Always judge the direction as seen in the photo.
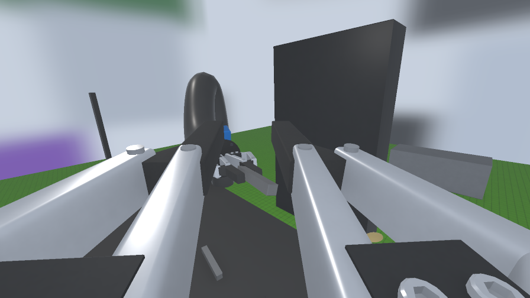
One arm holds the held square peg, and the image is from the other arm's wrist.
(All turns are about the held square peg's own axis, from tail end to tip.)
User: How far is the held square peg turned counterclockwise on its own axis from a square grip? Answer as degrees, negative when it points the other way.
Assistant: -16
